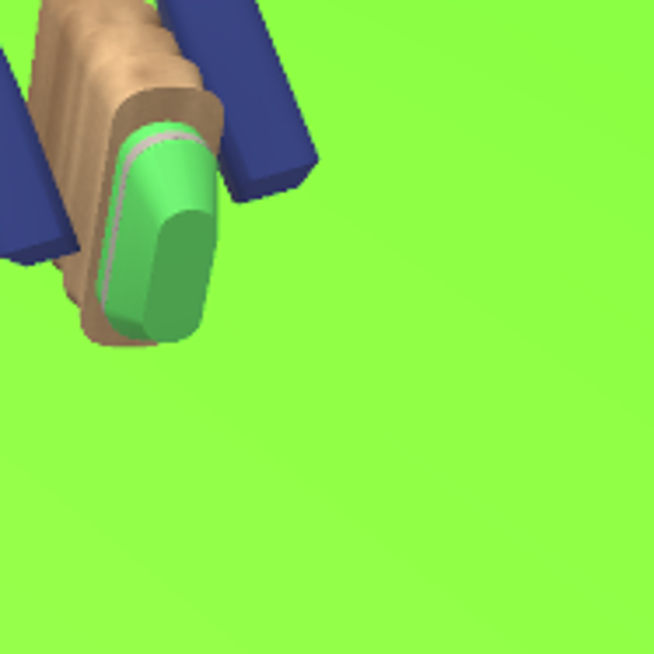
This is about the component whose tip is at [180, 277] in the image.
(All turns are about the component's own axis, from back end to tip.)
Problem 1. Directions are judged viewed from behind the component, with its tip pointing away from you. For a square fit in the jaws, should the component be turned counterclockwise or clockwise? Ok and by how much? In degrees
21° clockwise
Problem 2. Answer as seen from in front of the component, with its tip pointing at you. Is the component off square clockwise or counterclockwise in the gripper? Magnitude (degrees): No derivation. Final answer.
21° clockwise
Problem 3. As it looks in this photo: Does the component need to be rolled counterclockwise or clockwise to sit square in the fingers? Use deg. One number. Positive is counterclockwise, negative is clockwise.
21
